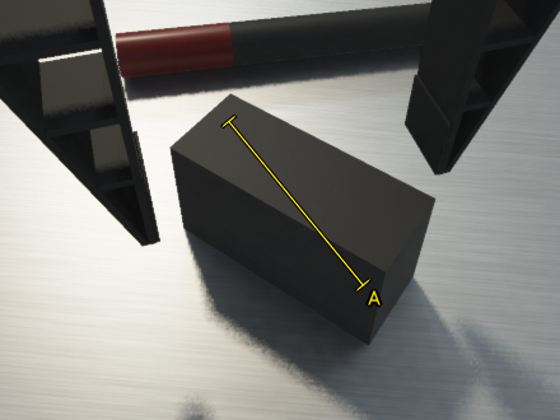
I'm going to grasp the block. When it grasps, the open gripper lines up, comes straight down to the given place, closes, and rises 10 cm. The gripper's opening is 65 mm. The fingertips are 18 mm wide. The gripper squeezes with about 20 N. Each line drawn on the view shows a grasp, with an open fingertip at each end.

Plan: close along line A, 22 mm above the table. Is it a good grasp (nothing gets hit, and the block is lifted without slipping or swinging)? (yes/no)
no
